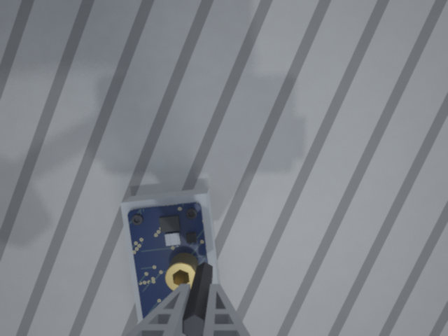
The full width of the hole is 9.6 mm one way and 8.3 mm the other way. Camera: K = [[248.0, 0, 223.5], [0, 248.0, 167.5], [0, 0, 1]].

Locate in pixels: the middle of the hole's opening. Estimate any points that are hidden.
(181,278)

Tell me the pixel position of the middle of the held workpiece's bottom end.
(204,270)

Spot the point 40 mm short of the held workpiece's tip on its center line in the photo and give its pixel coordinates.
(196,318)

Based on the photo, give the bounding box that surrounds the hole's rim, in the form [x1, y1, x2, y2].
[172, 269, 189, 286]

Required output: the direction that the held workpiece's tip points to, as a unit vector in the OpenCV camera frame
[0.00, 0.00, 1.00]

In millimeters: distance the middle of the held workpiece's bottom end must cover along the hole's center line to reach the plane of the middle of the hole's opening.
1.4 mm

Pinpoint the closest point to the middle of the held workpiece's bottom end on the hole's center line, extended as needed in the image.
(180,279)

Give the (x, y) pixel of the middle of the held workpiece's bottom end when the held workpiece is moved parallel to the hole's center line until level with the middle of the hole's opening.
(205,269)

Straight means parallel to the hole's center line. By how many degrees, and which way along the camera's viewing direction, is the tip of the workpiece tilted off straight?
5° away from the camera

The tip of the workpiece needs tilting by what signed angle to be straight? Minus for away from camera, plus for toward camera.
+5°

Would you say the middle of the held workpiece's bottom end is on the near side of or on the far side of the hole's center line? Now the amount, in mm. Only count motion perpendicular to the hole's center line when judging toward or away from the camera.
Near side, 7.3 mm

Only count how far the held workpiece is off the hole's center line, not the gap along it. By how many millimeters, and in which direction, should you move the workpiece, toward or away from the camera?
7.3 mm away from the camera

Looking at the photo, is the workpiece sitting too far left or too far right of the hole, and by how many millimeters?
Too far right, 11.1 mm
